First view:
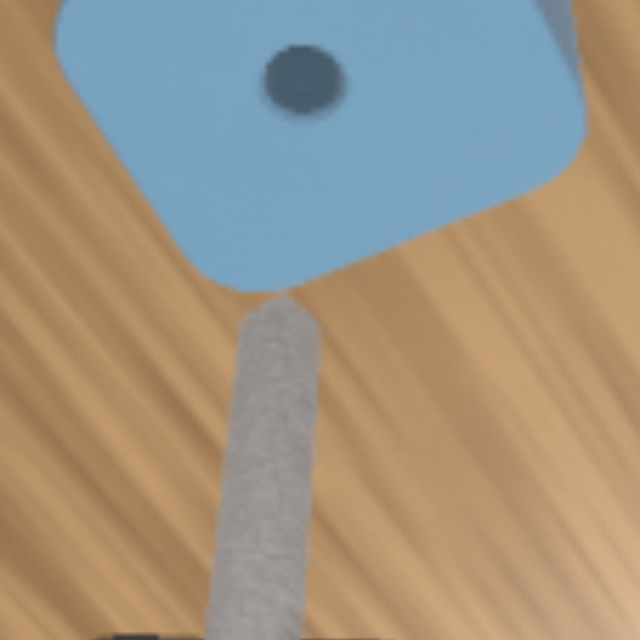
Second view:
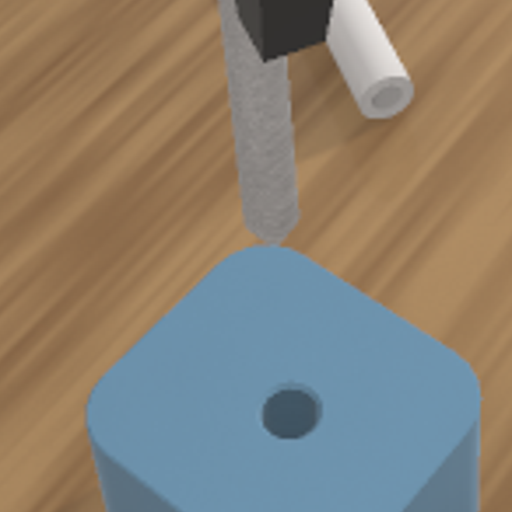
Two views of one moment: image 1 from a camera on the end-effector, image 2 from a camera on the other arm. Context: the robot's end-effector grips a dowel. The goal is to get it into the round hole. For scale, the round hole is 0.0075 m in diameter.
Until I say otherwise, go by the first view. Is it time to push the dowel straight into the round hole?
Yes. It's lined up and straight, so push it straight in.
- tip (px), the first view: (282, 307)
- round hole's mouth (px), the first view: (302, 83)
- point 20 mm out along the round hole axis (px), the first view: (291, 197)
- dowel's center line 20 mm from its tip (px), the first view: (268, 469)
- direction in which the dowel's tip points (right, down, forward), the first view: [0.01, -0.66, 0.75]
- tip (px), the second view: (273, 237)
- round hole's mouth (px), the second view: (289, 411)
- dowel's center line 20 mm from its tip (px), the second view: (262, 122)
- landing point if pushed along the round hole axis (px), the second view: (290, 410)
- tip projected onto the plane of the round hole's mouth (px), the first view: (302, 84)
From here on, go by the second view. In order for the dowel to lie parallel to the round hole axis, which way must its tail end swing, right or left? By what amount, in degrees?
0°
